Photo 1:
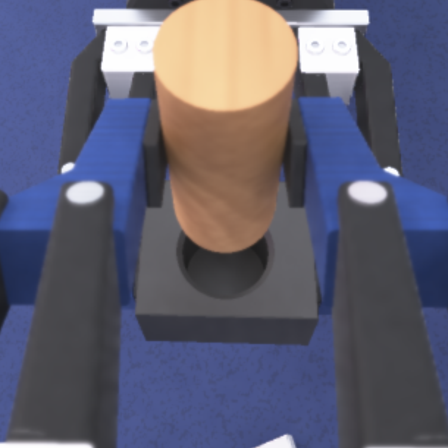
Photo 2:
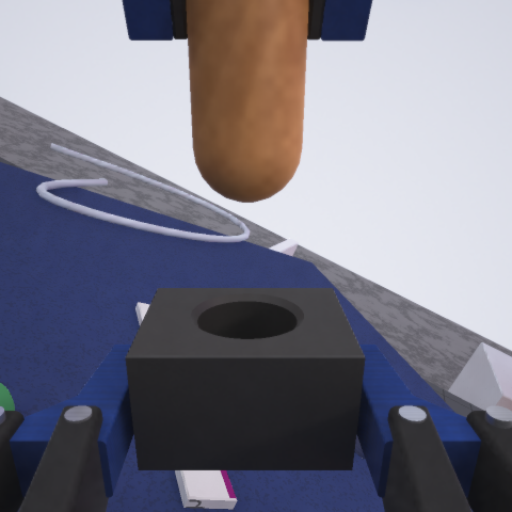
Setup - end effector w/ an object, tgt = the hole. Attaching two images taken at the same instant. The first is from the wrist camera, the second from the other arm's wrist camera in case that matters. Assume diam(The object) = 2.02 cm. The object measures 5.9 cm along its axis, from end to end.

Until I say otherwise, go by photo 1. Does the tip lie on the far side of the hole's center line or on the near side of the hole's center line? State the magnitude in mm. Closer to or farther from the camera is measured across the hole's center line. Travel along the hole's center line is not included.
Near side, 2 mm

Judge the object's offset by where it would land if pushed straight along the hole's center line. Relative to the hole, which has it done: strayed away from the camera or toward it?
toward

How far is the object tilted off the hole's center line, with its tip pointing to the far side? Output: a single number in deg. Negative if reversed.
-1
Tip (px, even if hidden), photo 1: [224, 220]
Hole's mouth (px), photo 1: [225, 249]
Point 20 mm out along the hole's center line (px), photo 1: [225, 217]
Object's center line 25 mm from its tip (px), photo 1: [224, 164]
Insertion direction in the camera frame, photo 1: [0.04, 0.56, 0.83]
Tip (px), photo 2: [247, 200]
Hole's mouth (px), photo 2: [247, 313]
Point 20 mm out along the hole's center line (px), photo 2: [247, 218]
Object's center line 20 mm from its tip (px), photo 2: [247, 85]
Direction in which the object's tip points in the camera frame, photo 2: [0.00, 0.91, 0.42]
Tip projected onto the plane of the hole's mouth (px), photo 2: [247, 310]
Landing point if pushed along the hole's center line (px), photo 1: [225, 257]
